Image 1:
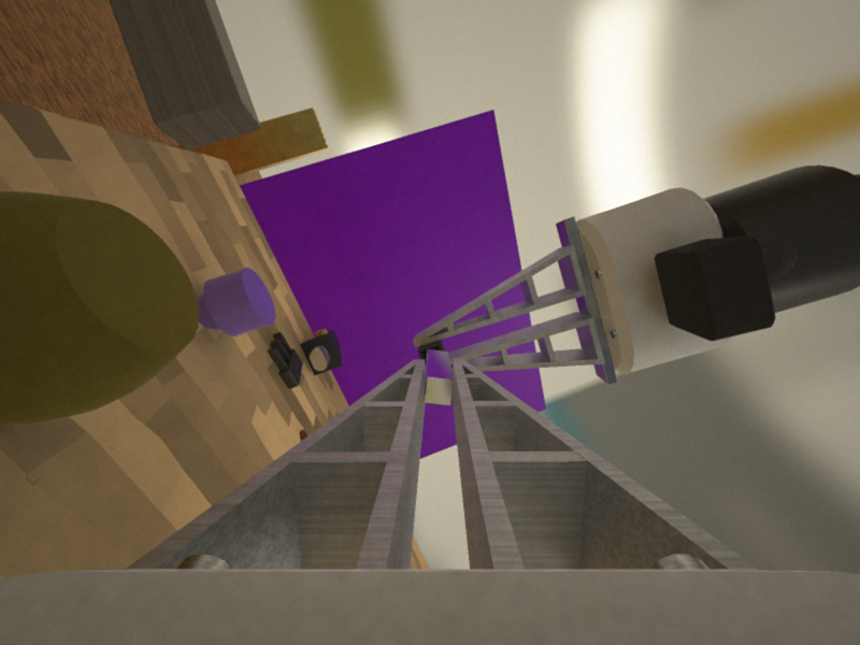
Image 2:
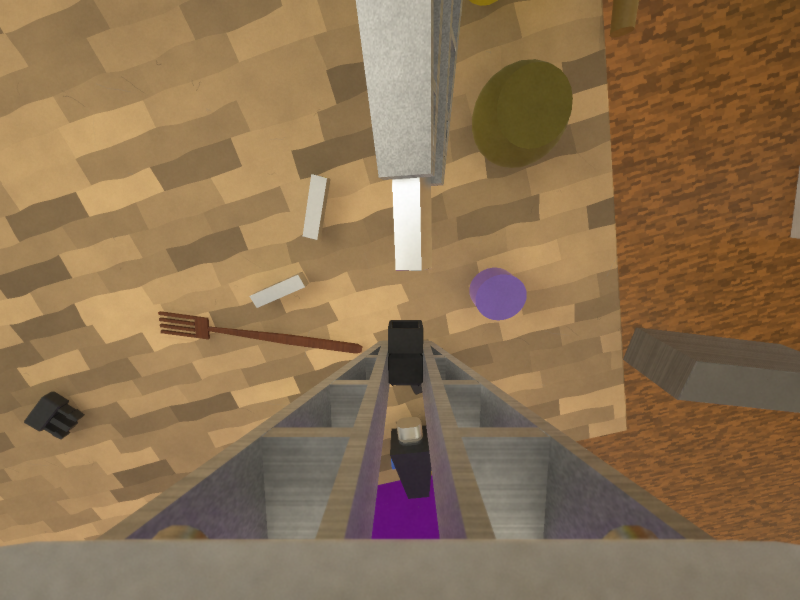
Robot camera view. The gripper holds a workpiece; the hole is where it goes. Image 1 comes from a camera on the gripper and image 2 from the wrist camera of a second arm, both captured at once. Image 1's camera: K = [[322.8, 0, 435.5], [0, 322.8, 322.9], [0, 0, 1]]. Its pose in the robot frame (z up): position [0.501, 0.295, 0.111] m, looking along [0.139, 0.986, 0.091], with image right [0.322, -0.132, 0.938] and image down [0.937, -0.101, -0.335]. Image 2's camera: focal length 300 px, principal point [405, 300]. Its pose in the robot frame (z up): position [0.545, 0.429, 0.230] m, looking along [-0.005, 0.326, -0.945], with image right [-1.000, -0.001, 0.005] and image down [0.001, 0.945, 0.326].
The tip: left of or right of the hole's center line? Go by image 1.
right
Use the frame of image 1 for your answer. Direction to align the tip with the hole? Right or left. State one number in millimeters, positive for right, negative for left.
-2.4
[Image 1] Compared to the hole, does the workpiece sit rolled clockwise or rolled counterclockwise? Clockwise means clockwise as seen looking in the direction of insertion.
clockwise
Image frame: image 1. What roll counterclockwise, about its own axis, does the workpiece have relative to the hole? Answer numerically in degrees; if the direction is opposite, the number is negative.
-26
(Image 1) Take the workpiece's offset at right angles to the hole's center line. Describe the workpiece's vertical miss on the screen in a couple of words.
Too far up
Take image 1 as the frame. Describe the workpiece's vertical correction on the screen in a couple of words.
Move it down
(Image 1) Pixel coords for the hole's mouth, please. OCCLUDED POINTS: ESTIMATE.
[432, 357]
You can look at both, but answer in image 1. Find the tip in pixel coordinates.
[436, 360]
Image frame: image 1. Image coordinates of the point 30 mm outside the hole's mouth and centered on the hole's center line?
[431, 372]
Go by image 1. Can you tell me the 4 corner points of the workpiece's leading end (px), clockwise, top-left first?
[427, 349], [447, 351], [445, 371], [425, 368]
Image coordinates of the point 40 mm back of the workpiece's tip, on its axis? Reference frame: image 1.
[439, 389]
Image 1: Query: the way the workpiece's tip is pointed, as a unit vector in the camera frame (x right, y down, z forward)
[-0.02, -0.17, 0.99]
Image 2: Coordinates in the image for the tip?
[414, 269]
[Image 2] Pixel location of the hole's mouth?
[405, 324]
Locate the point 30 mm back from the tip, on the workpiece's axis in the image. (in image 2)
[412, 184]
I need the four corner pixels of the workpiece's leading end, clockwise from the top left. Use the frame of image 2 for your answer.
[395, 270], [407, 267], [432, 268], [421, 271]
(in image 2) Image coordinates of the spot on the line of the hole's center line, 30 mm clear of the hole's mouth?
[405, 248]
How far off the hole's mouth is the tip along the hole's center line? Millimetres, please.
22.3 mm
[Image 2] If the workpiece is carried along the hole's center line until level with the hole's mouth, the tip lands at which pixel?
[413, 326]
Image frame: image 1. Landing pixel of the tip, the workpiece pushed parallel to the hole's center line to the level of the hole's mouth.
[436, 350]
